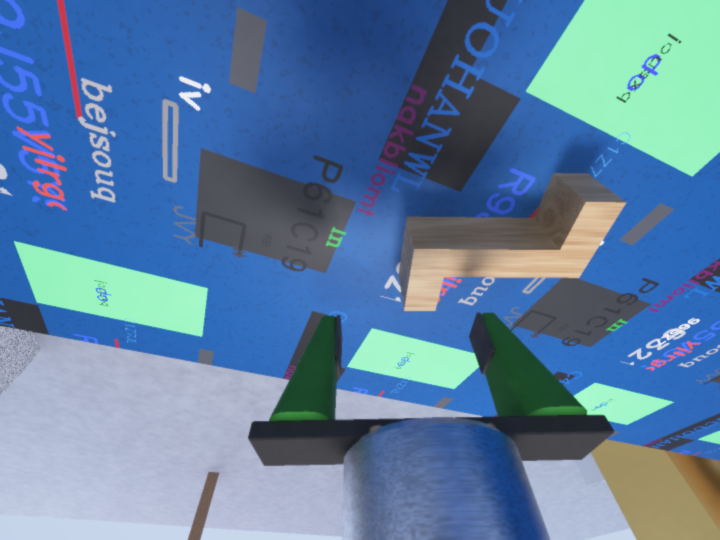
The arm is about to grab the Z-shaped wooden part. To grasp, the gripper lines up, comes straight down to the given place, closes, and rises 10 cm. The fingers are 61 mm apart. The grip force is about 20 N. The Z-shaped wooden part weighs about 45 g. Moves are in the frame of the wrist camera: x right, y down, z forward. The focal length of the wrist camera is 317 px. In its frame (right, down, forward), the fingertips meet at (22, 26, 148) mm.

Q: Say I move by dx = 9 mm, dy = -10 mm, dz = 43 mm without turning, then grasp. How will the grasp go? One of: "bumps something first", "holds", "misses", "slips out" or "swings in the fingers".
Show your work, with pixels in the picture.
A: Open fingertips: (360, 298) and (461, 296)
Their height above the table: 18 mm
Way in: clear.
The fingers overlap it by 12 mm from their tips.
Width at the pads: 17 mm
Once gripped, the pads press on it head-on.
Weight: about 45 g
Center of mass: (490, 246), 48 mm horizontally from the middle of where it's gripped
The pads can hold that.
Answer: holds
